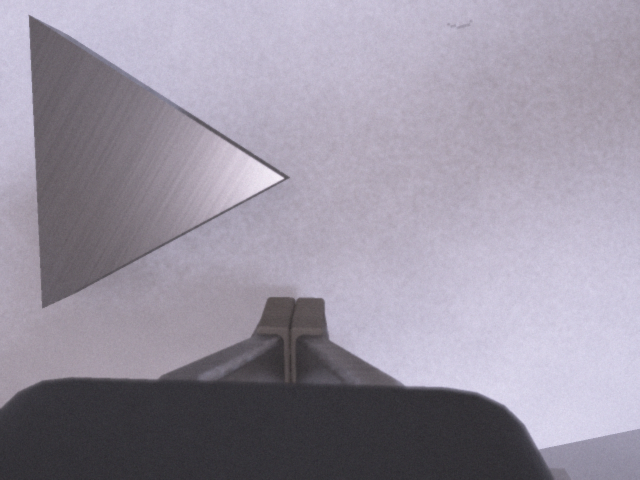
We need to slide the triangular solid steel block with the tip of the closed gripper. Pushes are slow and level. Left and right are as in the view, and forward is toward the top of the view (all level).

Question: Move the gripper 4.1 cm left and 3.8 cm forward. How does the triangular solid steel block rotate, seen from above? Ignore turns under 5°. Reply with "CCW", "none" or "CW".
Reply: none

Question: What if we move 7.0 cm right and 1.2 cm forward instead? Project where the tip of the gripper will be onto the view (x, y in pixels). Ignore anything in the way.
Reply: (569, 287)

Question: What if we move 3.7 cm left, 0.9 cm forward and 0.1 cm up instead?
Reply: (154, 296)

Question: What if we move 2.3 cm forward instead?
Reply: (295, 242)
